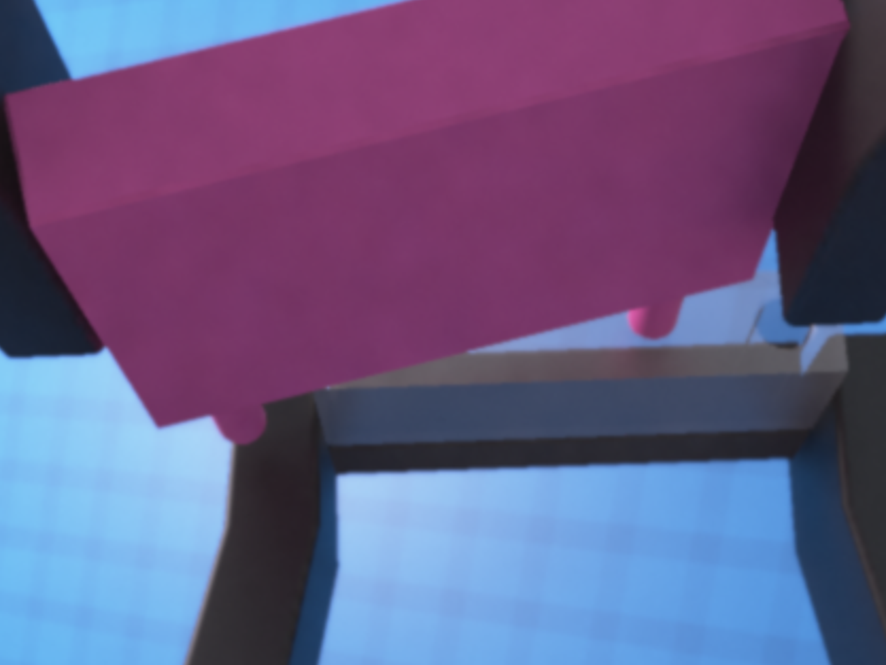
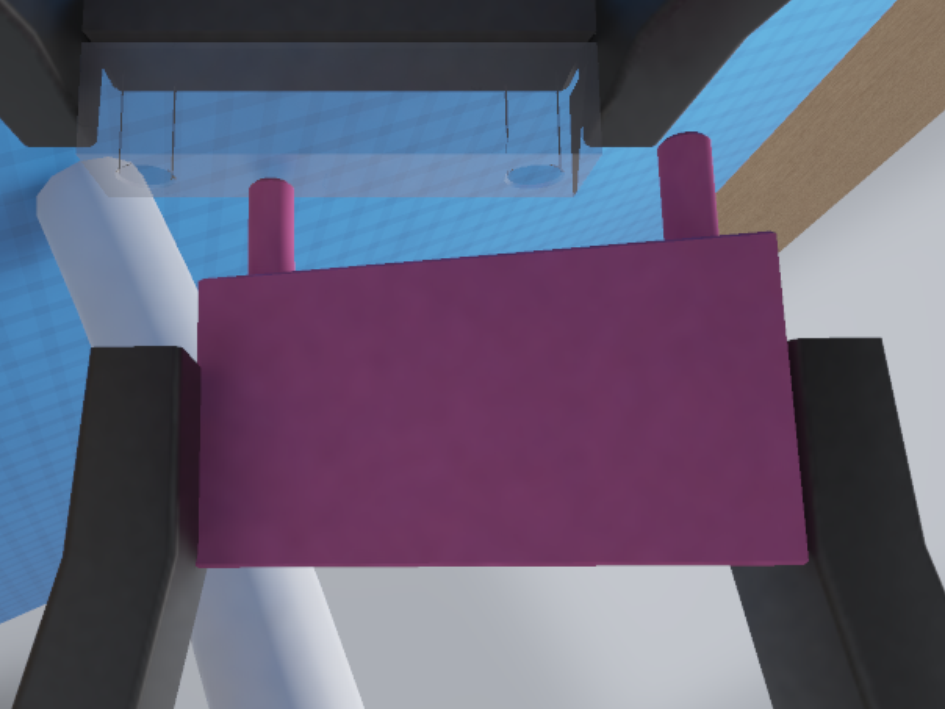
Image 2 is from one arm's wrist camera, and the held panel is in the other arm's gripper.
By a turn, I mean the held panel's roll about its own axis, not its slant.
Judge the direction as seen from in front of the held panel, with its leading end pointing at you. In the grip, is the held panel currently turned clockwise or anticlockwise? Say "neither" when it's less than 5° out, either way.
Clockwise
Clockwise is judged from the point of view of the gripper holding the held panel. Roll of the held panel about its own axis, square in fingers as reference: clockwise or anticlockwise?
Anticlockwise
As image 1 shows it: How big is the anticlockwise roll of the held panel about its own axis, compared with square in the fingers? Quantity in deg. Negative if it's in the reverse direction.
12.8
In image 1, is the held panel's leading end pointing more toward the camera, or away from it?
Away
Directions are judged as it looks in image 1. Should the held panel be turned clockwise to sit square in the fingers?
Yes
